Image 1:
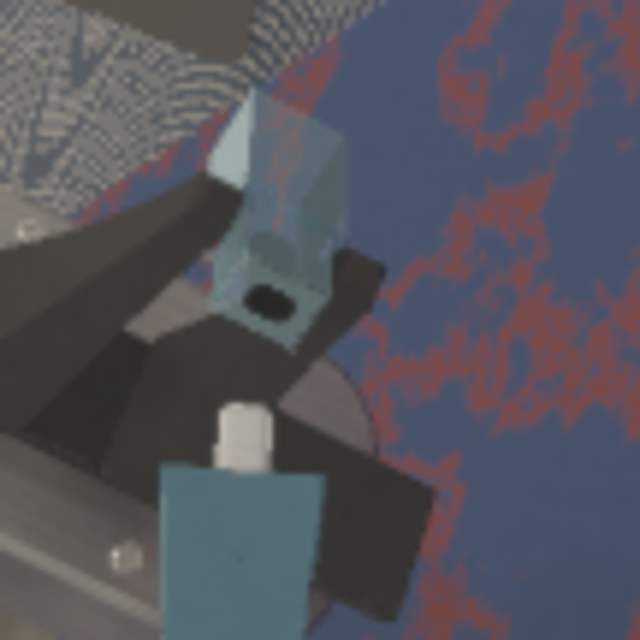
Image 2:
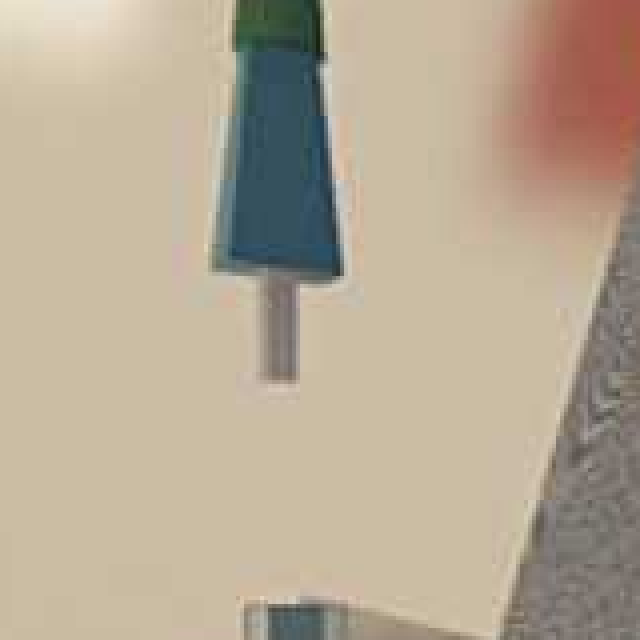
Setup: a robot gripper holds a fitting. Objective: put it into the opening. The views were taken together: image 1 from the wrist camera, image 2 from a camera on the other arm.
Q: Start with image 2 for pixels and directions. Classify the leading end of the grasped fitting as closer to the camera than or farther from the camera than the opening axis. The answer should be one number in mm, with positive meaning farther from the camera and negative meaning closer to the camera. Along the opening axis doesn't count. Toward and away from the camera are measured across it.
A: 0

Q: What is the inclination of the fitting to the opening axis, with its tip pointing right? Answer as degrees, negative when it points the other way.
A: 0

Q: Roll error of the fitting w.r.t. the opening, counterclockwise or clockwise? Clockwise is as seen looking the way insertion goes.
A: counterclockwise

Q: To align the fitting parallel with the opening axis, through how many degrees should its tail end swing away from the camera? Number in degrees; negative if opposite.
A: 0

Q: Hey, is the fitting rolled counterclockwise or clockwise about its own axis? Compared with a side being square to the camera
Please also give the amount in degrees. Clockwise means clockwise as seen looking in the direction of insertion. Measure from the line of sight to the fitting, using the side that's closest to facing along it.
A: Can't tell exactly from this view: somewhere between 2° clockwise and 39° counterclockwise. A closer look or another angle would help.
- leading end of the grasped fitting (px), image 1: (246, 416)
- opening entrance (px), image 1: (270, 303)
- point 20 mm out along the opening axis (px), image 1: (265, 405)
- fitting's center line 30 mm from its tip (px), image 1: (233, 618)
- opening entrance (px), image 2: (296, 605)
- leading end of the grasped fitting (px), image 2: (276, 381)
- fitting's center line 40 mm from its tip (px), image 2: (279, 65)
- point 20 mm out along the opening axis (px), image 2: (296, 417)
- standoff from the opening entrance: 24 mm
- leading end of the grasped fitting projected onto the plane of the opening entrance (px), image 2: (275, 605)
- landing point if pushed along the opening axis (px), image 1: (253, 293)
